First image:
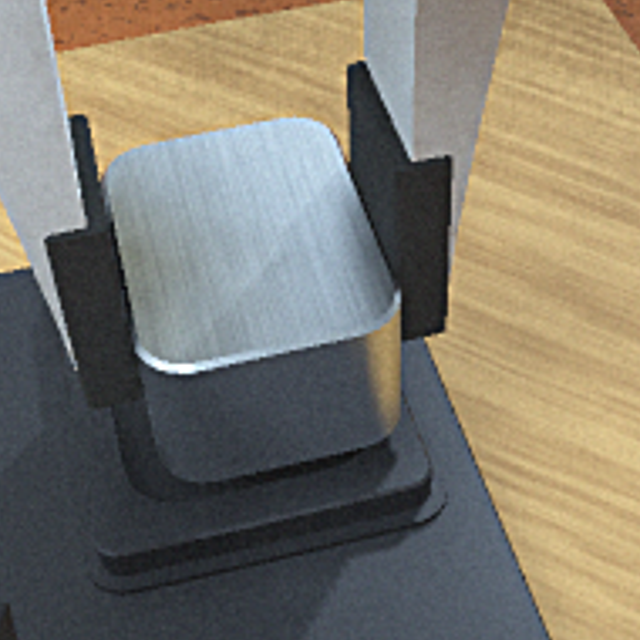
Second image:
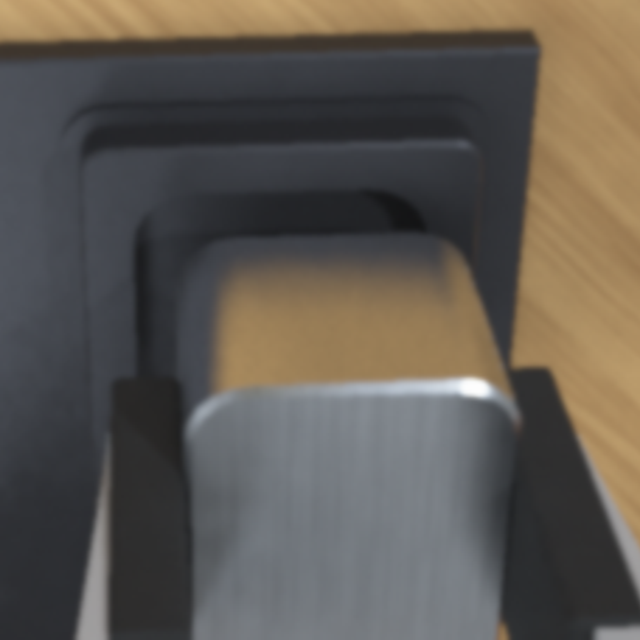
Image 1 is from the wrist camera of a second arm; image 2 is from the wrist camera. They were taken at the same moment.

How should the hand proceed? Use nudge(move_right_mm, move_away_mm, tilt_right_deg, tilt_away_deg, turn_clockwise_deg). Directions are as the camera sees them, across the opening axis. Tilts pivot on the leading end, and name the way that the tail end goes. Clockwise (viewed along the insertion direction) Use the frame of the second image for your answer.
nudge(-3.7, -2.3, 0, 0, 0)
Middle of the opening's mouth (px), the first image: [225, 365]
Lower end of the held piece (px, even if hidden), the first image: [256, 349]
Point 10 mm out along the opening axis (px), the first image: [217, 312]
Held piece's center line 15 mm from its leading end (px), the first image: [246, 267]
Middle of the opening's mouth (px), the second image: [278, 342]
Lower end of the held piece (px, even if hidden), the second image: [319, 379]
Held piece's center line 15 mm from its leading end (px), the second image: [339, 496]
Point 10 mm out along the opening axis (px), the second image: [288, 413]
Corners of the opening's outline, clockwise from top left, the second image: [131, 195], [430, 187], [411, 475], [139, 483]
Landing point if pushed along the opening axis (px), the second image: [314, 354]
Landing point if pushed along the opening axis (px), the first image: [258, 368]
